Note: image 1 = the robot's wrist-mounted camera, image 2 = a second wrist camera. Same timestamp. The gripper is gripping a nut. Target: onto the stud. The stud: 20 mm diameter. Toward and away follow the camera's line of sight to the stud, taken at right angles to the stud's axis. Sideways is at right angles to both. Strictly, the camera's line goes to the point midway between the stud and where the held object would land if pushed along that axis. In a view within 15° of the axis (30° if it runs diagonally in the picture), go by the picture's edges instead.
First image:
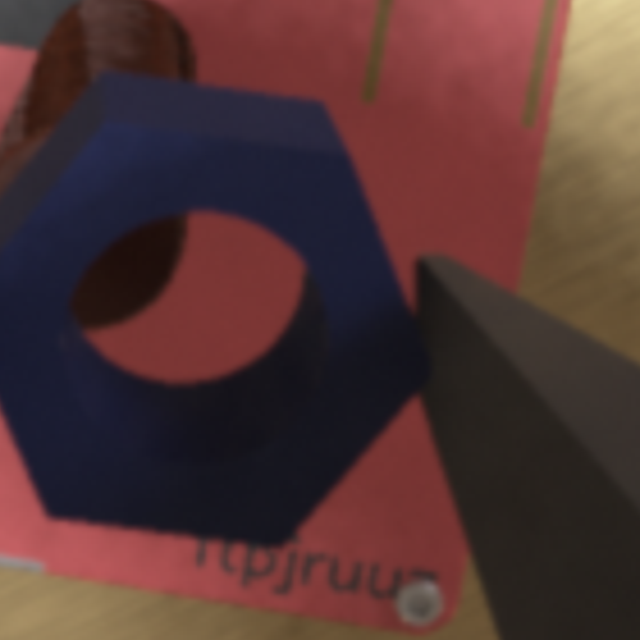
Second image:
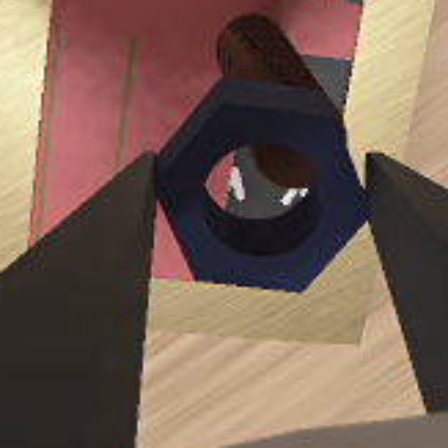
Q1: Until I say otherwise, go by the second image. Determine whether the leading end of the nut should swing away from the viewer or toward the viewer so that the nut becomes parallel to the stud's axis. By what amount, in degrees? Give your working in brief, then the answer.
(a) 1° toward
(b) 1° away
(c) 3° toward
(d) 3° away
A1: If it were straight, the nut would be seen about 23° from end-on
It's seen about 20° from end-on
Its rear end leans 23 - 20 = 3° toward the viewer, so its leading end points away from the viewer
Answer: c
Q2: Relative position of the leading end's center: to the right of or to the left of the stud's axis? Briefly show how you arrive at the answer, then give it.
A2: Leading end at (258, 167), stud at (299, 145)
Gap along the axis ≈ 11.0 mm
Pushed straight on, it lands at (250, 147)
Its miss has a component of 45.9 px to the left
Scale that way ≈ 5.2 px/mm
Offset = 45.9 / 5.2 = 8.8 mm
Answer: Left
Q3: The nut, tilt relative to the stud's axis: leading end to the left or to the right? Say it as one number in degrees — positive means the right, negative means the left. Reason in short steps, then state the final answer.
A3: Leading end at (258, 167)
10 mm back along its center line: (261, 187)
If it were straight, that would be at (265, 188)
The difference has a component of 3.1 px to the left
At about 5.84 px/mm, that's 3.1 / 5.84 = 0.5 mm
Its rear end leans asin(0.5 / 10) = 3° that way, so its leading end points to the right
Answer: +3
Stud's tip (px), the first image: (78, 231)
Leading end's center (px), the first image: (183, 268)
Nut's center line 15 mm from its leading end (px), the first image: (194, 331)
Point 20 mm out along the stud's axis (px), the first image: (62, 299)
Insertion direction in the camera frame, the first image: [0.07, -0.16, 0.98]
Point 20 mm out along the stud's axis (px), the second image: (319, 183)
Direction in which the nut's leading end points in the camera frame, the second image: [0.00, -0.20, 0.98]
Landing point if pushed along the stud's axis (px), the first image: (184, 232)
